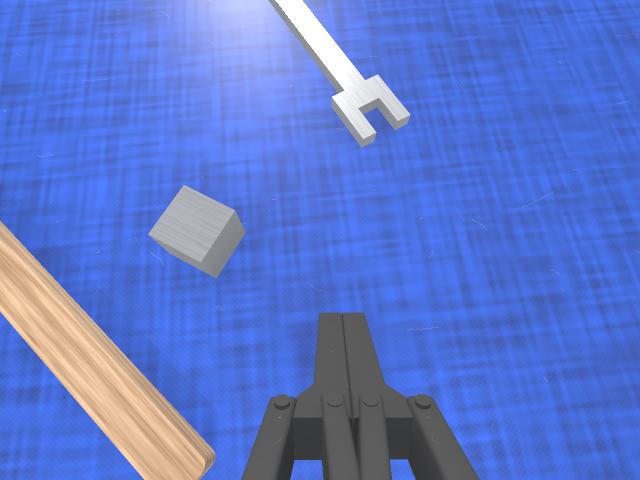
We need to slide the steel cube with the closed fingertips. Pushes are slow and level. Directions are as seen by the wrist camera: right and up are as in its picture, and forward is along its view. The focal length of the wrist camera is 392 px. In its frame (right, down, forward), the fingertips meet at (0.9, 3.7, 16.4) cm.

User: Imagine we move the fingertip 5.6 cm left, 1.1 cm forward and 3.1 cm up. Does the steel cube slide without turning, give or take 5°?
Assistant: No

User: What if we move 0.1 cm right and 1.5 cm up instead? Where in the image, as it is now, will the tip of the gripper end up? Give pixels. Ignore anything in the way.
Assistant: (344, 292)
